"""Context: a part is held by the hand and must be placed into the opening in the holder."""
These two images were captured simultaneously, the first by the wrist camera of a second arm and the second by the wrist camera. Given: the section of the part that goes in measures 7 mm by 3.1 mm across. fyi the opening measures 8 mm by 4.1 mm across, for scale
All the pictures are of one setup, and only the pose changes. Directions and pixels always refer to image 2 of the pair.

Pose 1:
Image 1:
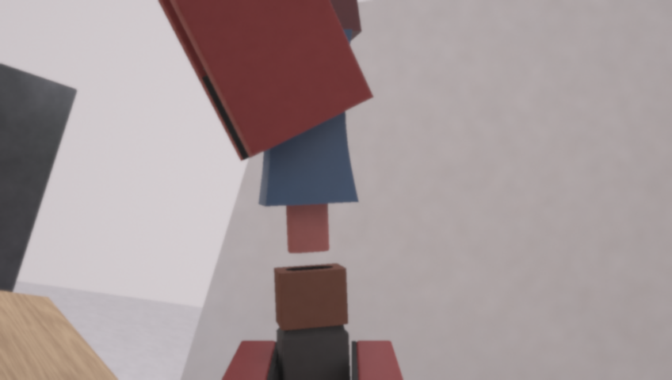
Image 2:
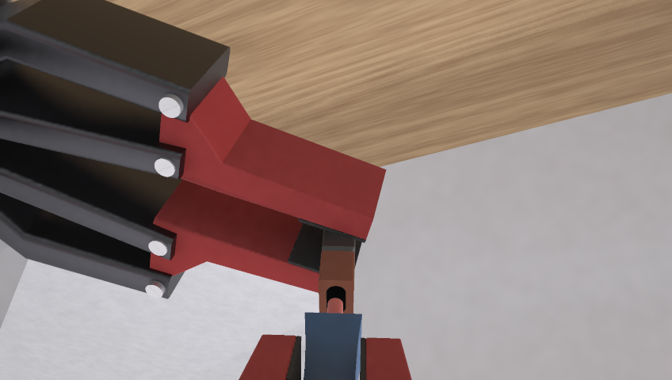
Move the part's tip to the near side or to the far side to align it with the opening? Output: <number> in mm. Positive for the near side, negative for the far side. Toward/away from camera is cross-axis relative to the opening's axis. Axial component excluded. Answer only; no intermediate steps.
0.0
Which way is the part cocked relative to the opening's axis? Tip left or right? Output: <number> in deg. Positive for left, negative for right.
0
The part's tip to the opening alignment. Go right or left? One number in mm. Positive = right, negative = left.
0.0
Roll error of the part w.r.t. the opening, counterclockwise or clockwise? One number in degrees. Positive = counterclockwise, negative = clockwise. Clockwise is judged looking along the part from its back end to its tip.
0
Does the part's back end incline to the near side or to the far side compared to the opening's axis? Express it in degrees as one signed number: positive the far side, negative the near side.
0

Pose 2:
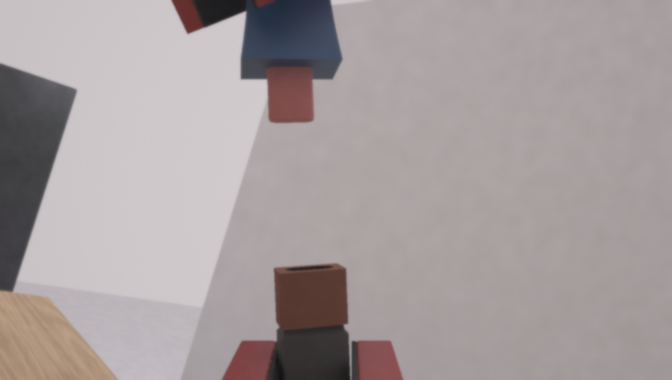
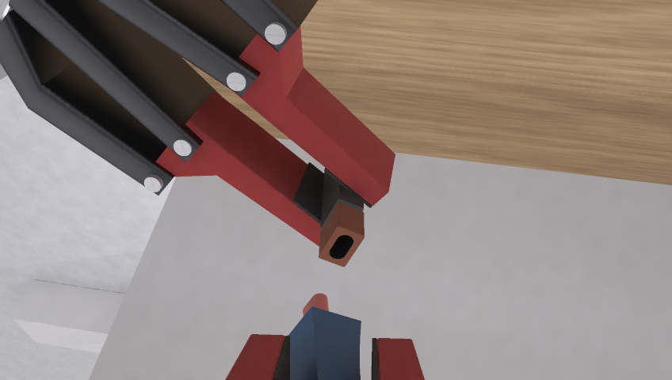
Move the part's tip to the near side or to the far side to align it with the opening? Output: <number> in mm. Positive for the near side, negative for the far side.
-5.7
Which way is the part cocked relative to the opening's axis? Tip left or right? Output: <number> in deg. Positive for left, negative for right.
6
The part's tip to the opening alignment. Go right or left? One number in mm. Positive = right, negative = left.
5.2
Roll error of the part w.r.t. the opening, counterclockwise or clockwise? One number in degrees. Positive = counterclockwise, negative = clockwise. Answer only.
-4
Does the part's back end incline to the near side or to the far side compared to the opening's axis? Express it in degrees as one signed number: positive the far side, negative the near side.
4

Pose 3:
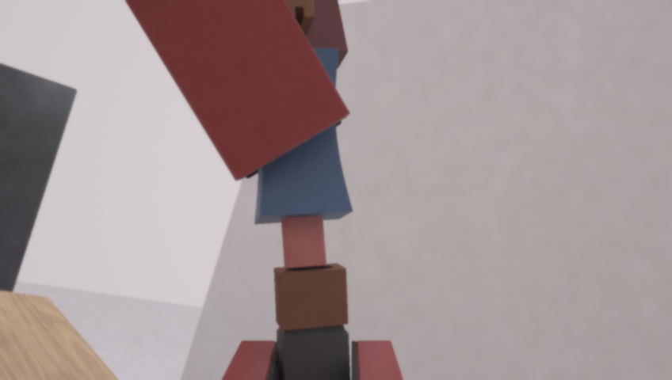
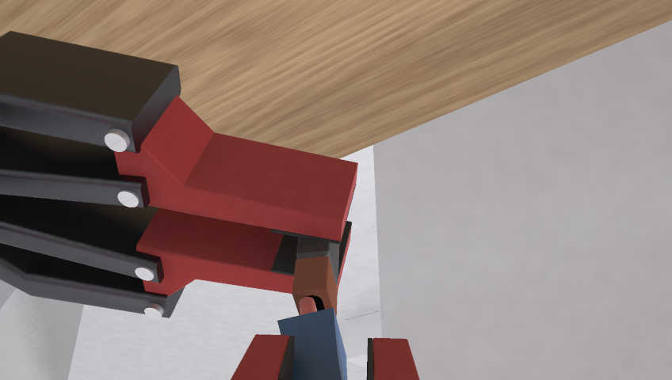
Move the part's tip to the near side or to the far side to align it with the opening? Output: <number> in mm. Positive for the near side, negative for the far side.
-0.5
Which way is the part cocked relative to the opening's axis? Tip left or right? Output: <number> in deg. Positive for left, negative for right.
10
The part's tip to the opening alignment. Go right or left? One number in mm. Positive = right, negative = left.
1.2
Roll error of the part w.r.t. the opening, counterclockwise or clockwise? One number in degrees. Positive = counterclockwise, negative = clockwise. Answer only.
0
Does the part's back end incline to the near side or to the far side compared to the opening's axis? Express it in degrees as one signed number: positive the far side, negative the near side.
-3
